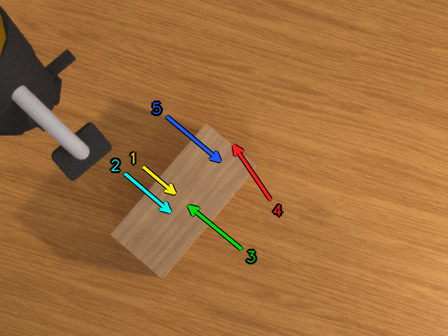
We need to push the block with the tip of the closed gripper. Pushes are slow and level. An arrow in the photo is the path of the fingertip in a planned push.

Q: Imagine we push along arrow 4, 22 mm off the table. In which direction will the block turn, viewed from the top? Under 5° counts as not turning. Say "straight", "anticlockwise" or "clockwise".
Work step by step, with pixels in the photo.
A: The push goes from (269, 198) to (234, 146).
In the photo, it goes mostly up.
The center of mass is at (184, 202).
The push's line passes right of the center of mass.
Pushing up, right of the center of mass, turns it counterclockwise.
Answer: anticlockwise
